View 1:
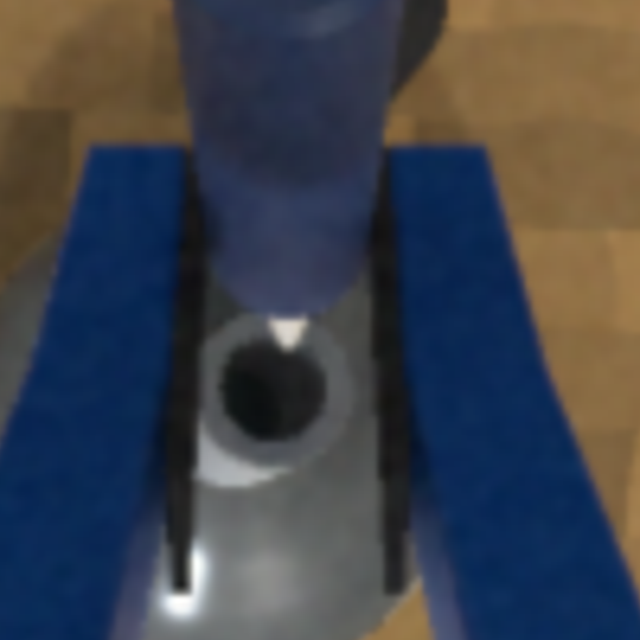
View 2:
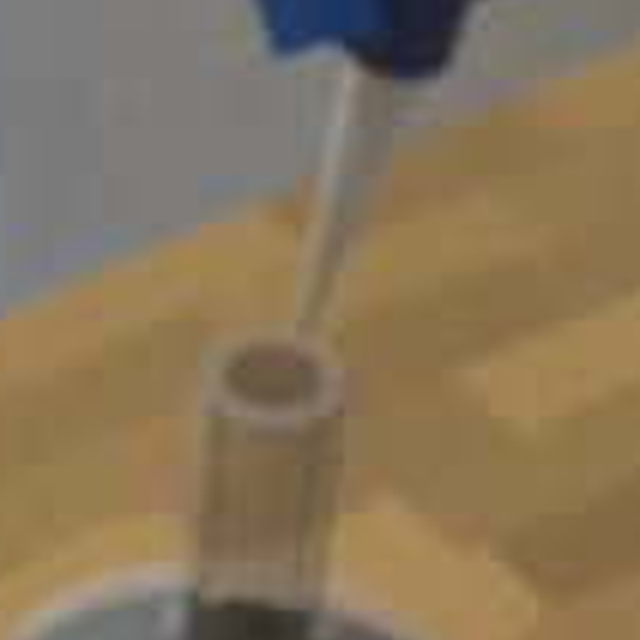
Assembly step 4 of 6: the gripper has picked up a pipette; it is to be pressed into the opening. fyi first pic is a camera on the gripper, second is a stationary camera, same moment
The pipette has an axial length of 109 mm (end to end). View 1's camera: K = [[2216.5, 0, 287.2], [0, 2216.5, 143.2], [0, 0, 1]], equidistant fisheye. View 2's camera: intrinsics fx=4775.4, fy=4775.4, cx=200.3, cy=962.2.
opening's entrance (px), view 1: [273, 387]
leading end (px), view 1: [287, 339]
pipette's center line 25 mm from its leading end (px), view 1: [287, 284]
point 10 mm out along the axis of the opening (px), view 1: [285, 378]
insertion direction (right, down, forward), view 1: [-0.12, 0.19, 0.97]
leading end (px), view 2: [300, 336]
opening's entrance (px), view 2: [274, 375]
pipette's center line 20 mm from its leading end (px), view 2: [345, 194]
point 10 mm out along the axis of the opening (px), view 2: [281, 306]
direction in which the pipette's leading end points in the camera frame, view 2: [-0.22, 0.65, 0.73]
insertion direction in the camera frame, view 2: [-0.07, 0.66, 0.75]
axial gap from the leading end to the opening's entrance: 0.009 m
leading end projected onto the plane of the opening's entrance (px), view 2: [293, 397]
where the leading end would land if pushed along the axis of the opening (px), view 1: [276, 349]

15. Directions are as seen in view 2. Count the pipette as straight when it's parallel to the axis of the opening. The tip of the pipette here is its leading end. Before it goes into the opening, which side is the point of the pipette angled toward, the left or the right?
It's angled toward the left.

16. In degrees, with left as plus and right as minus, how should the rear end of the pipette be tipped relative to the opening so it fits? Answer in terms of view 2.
+8.5°

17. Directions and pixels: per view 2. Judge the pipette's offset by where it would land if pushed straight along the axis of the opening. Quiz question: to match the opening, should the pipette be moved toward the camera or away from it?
Away from it

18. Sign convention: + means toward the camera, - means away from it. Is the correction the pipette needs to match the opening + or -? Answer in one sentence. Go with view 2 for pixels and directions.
The correction is -.

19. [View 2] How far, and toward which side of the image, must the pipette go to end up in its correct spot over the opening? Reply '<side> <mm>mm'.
left 2mm

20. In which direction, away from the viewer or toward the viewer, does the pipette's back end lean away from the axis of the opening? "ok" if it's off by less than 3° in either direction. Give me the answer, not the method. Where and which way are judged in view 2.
ok
